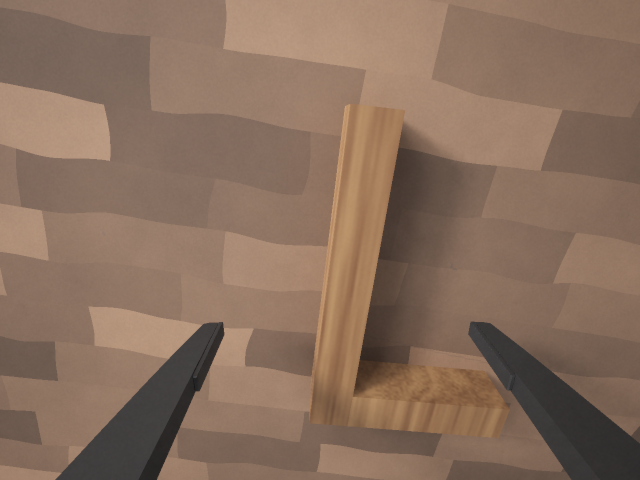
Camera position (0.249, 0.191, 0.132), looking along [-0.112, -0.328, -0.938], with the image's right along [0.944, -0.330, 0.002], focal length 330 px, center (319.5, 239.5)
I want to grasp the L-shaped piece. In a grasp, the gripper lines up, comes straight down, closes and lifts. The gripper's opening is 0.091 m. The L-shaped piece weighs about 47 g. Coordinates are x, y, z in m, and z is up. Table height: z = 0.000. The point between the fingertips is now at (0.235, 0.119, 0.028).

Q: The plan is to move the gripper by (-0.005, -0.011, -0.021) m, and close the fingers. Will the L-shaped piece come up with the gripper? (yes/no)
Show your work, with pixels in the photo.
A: Open fingertips: (237, 322) and (443, 321)
Their height above the table: 0.007 m
Way in: clear.
The fingers overlap it by 0.016 m from their tips.
Width at the pads: 0.016 m
Once gripped, the pads press on it about 5° from head-on.
Weight: about 47 g
Center of mass: (374, 324), 0.015 m horizontally from the middle of where it's gripped
The pads can hold that.
Answer: yes

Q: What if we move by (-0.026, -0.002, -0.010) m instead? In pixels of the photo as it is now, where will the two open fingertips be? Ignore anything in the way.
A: (174, 335) and (396, 334)
